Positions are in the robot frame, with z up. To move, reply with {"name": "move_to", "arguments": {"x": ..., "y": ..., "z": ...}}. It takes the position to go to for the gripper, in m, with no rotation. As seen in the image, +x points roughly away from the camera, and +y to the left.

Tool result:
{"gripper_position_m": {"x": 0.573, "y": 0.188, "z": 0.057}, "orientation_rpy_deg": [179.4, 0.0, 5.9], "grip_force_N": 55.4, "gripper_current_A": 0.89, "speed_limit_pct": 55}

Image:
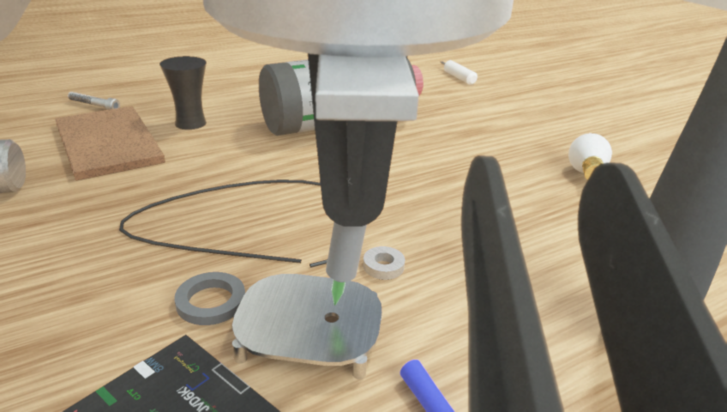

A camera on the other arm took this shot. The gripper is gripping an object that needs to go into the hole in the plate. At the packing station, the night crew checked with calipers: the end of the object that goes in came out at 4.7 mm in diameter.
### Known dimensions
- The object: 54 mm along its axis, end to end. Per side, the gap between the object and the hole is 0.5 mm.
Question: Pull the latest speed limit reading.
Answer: 55%
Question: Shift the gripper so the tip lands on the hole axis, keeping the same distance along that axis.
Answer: {"name": "move_to", "arguments": {"x": 0.571, "y": 0.189, "z": 0.057}}
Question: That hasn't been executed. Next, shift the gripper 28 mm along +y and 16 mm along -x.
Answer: {"name": "move_to", "arguments": {"x": 0.557, "y": 0.216, "z": 0.057}}
